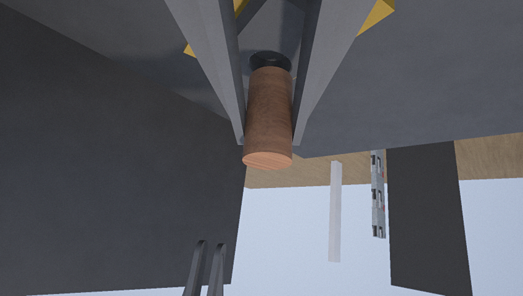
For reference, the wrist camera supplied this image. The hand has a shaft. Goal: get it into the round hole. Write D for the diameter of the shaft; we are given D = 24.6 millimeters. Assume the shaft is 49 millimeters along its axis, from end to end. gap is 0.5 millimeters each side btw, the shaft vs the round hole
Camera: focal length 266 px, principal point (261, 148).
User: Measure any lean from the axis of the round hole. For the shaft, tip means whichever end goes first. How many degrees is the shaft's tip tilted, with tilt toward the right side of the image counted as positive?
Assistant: -3°
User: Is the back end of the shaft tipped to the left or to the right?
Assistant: right
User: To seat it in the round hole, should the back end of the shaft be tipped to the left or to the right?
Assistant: left
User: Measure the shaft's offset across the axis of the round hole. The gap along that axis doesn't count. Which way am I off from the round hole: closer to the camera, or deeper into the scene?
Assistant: Closer to the camera.
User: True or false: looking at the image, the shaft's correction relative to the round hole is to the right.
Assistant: False
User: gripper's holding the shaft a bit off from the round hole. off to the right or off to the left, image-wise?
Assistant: to the right
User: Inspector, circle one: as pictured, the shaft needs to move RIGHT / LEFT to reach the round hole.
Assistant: Left
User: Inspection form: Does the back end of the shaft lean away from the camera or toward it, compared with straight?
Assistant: The back end leans 5° toward the camera.
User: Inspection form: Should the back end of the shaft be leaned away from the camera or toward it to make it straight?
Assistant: The back end should be leaned 5° away from the camera.
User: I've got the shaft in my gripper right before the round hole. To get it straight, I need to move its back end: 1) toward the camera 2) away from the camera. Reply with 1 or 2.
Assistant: 2
